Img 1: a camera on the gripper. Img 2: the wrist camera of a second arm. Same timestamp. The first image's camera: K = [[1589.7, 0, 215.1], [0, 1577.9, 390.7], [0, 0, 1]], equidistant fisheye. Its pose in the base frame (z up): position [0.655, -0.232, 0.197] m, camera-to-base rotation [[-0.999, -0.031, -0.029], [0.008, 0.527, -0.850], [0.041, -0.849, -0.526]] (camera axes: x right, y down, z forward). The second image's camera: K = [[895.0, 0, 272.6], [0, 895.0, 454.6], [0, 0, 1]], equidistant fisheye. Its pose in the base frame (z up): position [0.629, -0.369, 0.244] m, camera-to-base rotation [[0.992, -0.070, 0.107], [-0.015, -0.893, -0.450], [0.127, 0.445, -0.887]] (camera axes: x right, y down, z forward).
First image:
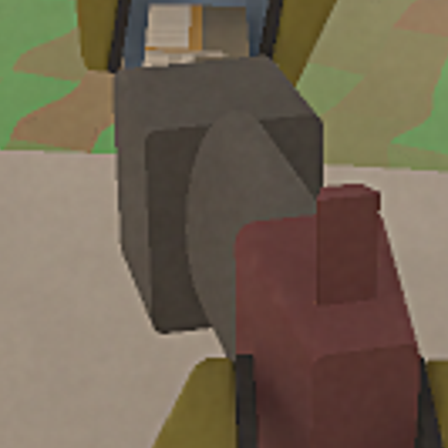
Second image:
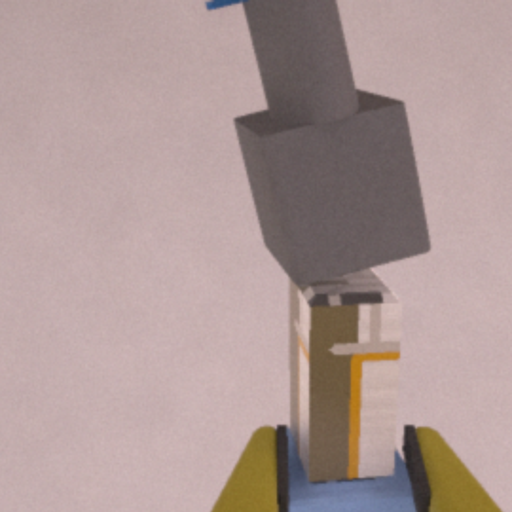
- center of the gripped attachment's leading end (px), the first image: (195,156)
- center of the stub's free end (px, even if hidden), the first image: (195,142)
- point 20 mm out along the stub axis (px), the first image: (194,213)
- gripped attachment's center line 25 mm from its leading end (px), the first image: (249,248)
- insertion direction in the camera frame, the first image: [-0.01, -0.52, 0.86]
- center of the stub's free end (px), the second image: (342,278)
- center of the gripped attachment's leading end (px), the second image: (342,247)
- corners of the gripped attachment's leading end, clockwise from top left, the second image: (263,245), (380,213), (434,251), (296,288)
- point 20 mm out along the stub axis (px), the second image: (344,136)
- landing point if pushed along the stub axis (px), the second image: (342,278)
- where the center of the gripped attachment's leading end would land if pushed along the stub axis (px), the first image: (195,142)
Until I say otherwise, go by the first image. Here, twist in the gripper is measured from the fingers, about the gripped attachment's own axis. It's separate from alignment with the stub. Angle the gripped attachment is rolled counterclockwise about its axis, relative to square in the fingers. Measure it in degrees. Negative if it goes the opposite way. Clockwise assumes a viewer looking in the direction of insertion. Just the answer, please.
2
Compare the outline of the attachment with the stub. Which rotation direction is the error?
Counterclockwise
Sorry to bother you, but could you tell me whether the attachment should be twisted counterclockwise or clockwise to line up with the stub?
Clockwise
